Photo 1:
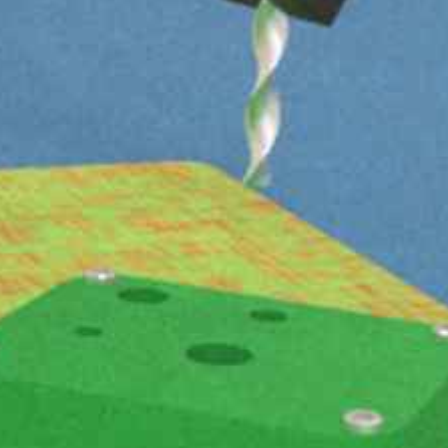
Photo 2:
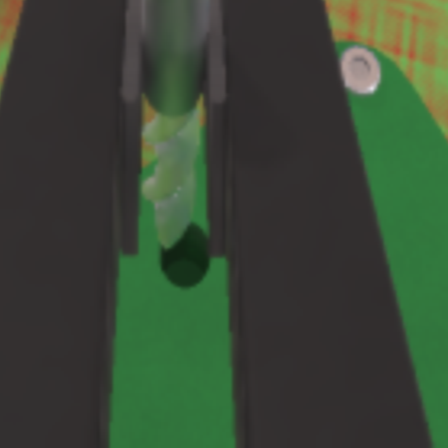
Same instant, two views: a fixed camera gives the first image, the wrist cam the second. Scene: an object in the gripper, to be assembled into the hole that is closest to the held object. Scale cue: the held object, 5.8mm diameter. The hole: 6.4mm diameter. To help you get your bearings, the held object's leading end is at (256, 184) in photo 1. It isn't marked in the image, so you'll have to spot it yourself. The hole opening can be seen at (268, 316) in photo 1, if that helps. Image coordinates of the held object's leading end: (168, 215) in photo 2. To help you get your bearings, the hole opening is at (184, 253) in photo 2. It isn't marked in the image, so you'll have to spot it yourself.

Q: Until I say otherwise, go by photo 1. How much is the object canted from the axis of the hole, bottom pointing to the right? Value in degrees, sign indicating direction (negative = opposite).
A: -1

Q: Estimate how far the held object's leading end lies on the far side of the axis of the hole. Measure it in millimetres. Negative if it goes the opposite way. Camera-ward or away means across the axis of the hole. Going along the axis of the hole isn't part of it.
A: 0
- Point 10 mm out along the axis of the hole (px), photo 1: (272, 258)
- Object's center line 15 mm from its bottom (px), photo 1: (264, 95)
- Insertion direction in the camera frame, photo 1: [-0.07, 0.98, 0.20]
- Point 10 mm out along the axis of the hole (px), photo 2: (185, 225)
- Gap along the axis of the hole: 22 mm
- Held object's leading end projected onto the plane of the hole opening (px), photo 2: (167, 280)
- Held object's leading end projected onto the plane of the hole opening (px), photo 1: (248, 315)
